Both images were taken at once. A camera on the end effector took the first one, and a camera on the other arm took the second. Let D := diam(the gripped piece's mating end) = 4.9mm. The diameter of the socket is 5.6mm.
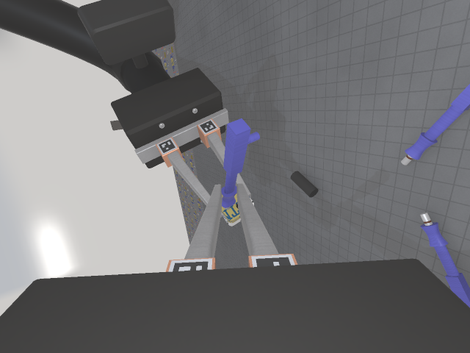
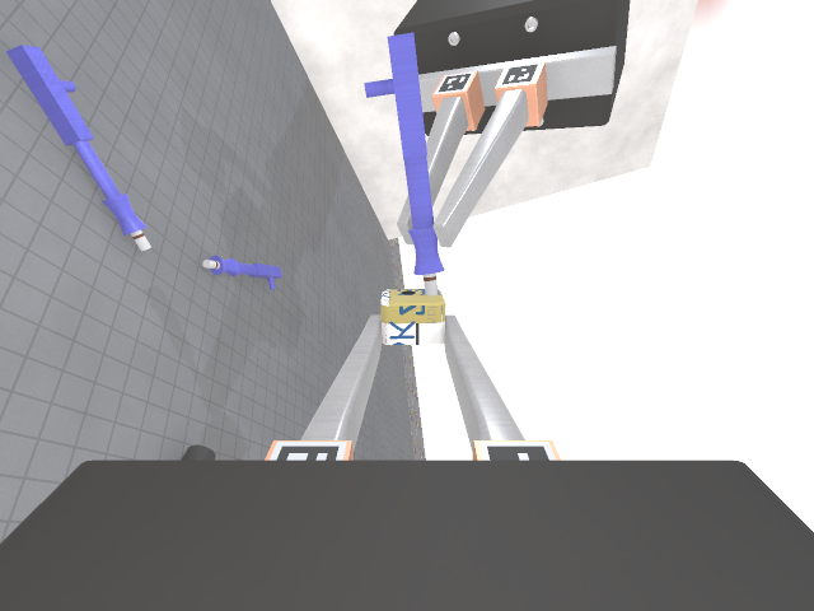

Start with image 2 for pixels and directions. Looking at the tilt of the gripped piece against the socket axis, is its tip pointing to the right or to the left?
right

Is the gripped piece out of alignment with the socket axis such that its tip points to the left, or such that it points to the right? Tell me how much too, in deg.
7° right
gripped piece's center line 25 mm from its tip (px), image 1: (229, 190)
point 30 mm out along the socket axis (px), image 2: (407, 214)
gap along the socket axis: 0 mm
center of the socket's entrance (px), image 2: (408, 292)
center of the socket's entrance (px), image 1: (239, 205)
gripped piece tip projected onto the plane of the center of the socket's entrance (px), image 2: (431, 295)

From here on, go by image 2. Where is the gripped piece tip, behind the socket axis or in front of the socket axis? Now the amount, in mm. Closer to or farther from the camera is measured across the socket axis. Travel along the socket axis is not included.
4 mm in front

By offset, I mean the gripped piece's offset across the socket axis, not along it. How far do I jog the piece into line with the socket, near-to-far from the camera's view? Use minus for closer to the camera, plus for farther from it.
+4 mm

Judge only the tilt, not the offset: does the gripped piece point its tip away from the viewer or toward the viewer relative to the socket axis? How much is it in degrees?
2° away

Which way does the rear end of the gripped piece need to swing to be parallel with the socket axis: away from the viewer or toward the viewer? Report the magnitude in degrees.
2° away
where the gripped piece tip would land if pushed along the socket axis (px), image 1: (227, 207)
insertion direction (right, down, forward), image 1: [-0.02, 0.42, 0.91]
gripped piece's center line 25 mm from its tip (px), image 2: (423, 228)
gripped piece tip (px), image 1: (227, 207)
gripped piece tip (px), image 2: (431, 294)

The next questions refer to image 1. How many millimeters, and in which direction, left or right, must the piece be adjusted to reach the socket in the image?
10 mm, right

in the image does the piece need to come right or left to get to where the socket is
right
